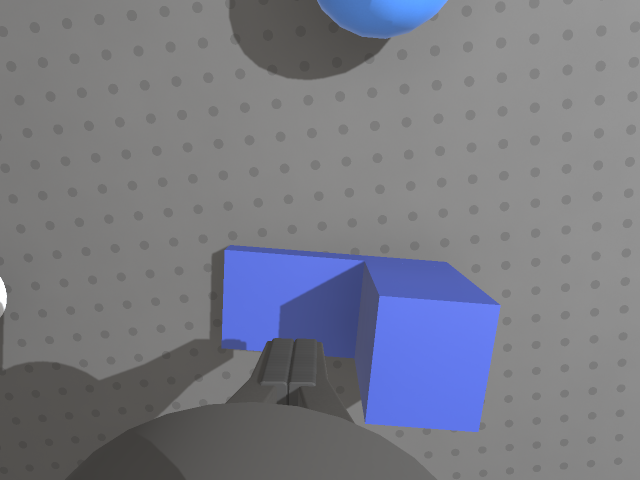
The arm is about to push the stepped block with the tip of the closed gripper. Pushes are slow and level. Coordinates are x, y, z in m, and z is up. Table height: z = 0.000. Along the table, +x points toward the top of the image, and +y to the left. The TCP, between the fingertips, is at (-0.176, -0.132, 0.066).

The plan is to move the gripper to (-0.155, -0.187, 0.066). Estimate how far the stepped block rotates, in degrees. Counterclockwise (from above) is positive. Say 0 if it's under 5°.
-25

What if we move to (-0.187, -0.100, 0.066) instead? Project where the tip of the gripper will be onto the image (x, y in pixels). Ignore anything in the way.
(222, 373)

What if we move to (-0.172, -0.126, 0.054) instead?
(283, 330)

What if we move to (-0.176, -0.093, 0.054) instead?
(213, 339)
